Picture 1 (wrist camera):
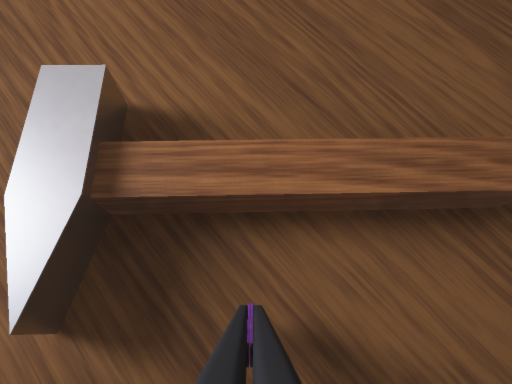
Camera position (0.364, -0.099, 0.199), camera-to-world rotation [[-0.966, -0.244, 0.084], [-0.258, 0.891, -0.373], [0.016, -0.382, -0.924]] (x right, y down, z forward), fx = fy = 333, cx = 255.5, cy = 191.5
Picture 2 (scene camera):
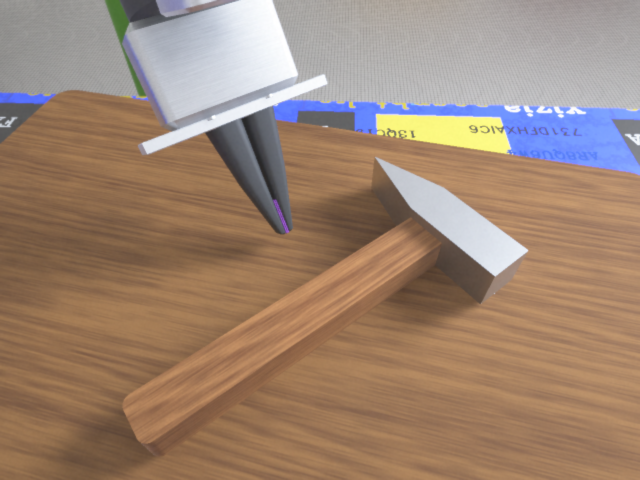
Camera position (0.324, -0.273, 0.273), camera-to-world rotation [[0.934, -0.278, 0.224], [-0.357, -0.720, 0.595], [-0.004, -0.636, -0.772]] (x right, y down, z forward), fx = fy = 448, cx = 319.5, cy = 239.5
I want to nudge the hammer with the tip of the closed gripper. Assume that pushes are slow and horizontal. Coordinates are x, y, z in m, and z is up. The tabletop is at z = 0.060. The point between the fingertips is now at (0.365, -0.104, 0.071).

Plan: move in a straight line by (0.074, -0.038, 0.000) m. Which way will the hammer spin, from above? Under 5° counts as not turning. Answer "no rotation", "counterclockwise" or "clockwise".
counterclockwise

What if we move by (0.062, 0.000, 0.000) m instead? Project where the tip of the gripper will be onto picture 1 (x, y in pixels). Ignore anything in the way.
(91, 268)

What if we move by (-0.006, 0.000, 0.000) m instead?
(267, 318)

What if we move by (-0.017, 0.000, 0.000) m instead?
(297, 327)

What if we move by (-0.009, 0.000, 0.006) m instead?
(275, 320)

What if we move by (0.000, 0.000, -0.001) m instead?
(250, 314)
